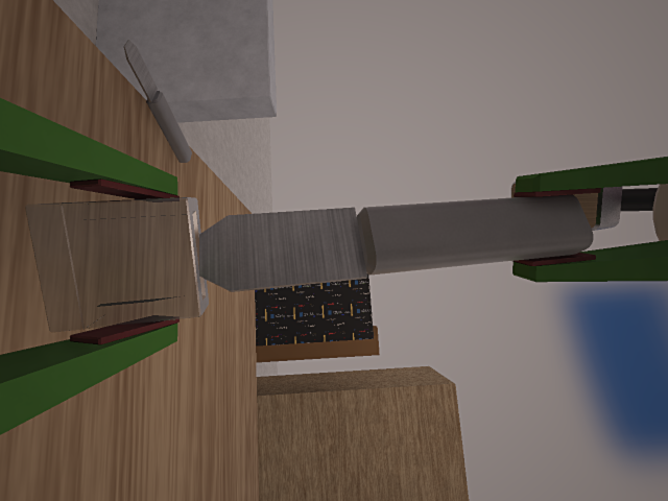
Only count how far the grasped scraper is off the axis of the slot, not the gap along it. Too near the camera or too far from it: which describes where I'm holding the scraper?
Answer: Too near the camera.
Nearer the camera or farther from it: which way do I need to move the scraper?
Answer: Farther from it.
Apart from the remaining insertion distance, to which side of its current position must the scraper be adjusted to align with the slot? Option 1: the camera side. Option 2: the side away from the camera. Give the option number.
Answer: 2
